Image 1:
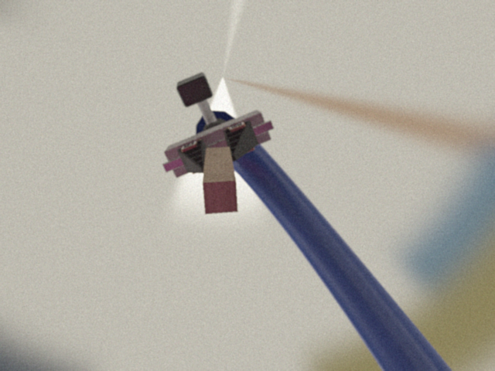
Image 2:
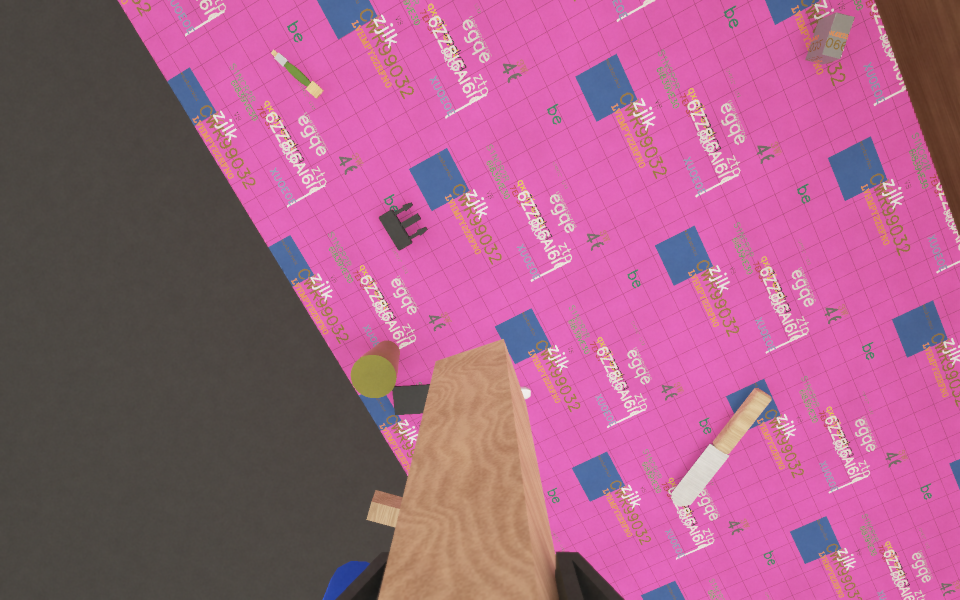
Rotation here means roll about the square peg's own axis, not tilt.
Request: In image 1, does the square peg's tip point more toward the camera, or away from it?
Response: toward

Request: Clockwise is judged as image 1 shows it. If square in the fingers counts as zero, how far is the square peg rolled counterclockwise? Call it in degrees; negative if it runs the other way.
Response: -19

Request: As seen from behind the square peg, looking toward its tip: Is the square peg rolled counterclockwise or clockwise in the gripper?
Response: counterclockwise
